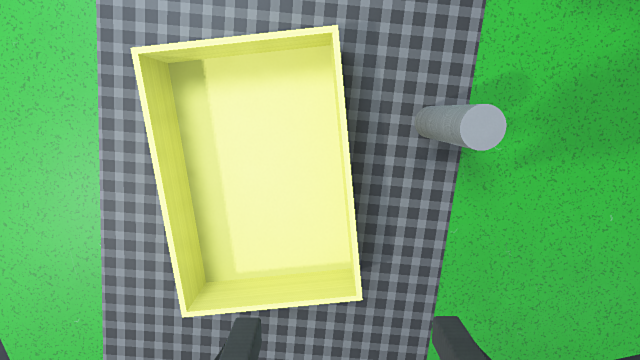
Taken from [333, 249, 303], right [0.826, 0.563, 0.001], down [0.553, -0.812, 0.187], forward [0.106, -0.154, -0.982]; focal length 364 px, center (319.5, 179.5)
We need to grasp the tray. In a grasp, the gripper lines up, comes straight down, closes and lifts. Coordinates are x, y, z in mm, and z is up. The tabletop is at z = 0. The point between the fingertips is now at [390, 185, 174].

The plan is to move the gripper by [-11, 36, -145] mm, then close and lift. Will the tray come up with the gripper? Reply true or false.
true
